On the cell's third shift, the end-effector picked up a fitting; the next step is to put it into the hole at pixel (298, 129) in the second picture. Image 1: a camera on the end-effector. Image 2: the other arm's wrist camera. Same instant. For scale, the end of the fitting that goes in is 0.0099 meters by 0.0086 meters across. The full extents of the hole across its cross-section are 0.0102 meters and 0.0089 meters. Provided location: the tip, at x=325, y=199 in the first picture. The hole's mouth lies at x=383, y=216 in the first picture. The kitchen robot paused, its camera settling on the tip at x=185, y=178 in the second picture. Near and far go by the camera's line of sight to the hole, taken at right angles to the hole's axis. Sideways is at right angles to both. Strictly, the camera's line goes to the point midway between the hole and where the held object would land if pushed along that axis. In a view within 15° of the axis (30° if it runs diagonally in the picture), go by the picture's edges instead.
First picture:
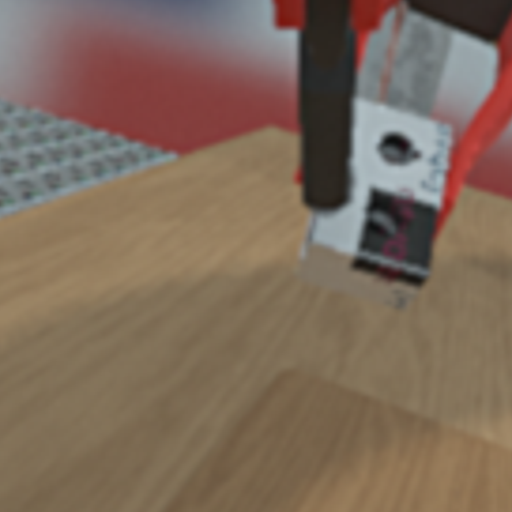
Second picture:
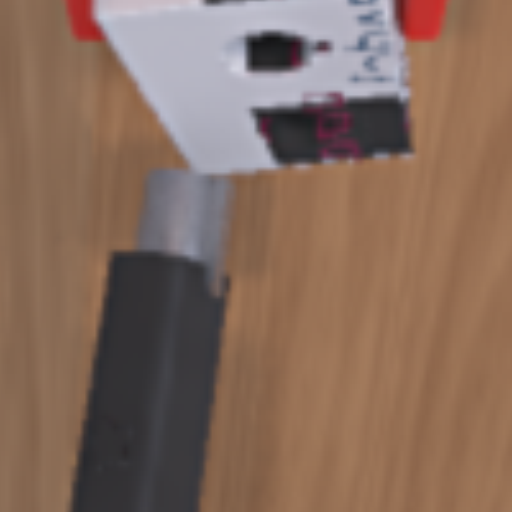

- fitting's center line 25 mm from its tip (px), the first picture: x=326, y=137
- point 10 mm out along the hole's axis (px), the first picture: x=396, y=192
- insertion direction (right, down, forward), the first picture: [-0.21, 0.59, 0.78]
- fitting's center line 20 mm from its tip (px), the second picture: x=157, y=364
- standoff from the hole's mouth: 4 mm
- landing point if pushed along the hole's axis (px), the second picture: x=184, y=148
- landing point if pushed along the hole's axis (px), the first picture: x=322, y=207

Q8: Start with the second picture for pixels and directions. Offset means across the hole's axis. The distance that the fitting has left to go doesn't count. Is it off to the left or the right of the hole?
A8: left

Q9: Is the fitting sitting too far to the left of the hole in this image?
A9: Yes

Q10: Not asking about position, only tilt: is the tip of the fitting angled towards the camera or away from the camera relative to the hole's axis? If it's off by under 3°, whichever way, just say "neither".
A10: towards

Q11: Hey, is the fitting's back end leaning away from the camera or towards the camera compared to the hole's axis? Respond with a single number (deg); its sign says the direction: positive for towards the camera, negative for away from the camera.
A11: -8

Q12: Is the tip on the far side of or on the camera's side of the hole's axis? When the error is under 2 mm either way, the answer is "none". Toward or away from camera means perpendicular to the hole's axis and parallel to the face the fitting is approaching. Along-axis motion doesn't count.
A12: far side

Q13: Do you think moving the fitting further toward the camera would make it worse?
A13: No

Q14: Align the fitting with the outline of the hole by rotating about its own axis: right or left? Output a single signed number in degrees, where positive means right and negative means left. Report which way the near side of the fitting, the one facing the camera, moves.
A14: 12

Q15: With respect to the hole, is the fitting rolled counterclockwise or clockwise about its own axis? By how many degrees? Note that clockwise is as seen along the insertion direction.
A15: 12° counterclockwise

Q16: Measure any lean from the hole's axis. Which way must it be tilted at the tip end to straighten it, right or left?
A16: left

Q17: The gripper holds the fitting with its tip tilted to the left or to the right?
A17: The tip is tilted to the right.
